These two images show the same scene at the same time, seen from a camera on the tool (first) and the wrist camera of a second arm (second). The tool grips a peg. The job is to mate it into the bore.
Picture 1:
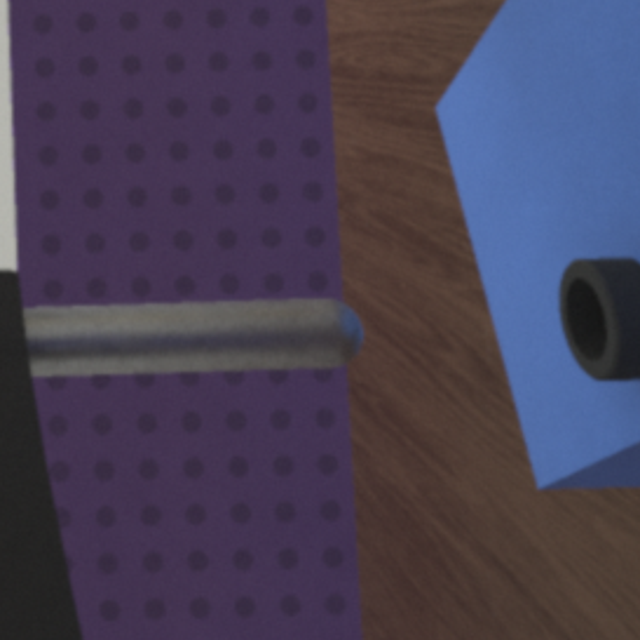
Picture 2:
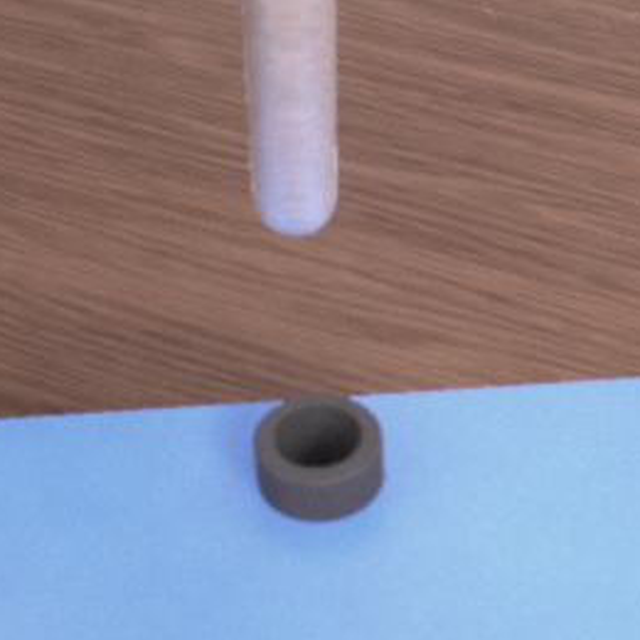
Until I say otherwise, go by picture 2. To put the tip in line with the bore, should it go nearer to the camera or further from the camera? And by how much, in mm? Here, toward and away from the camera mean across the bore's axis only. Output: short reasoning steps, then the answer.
Picture 2: tip at [295, 226], bore at [317, 435]
Picture 1: tip at [361, 331], bore at [585, 319]
Let g be the gap along the axis, d the offset away from picture 2's camera, and s the offset to the right in picture 2
s ≈ -0.5 mm
In picture 2 it looks 21.5 mm out along the axis: 0.71 g + 0.7 d = 21.5
In picture 1 it looks 26.1 mm out along the axis: 0.9 g - 0.12 d + 0.41 s = 26.1
Solving: g = 29.4 mm, d = 0.9 mm
Final answer: 0.9 mm nearer

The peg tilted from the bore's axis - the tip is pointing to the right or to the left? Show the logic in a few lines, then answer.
Tip at [295, 226]
20 mm back along its center line: [290, 54]
If it were straight, that would be at [281, 54]
The difference has a component of 8.7 px to the right
At about 10.77 px/mm, that's 8.7 / 10.77 = 0.8 mm
Its tail end leans asin(0.8 / 20) = 2° that way, so its tip points to the left
Final answer: Left

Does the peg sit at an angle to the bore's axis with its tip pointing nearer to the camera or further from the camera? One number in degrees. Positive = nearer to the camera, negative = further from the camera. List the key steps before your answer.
If it were straight, the peg would be seen about 53° from end-on
It's seen about 52° from end-on
Its tail end leans 53 - 52 = 1° nearer to the camera, so its tip points further from the camera
Final answer: -1
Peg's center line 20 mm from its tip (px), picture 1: [205, 336]
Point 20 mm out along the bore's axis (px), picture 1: [430, 323]
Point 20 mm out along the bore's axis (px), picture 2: [307, 302]
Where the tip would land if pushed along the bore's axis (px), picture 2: [312, 430]
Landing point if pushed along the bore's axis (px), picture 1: [589, 324]

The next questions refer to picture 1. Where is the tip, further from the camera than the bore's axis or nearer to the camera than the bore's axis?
Nearer

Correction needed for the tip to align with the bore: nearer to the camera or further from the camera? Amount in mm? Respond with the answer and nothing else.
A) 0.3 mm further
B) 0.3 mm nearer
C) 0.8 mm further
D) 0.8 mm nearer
C
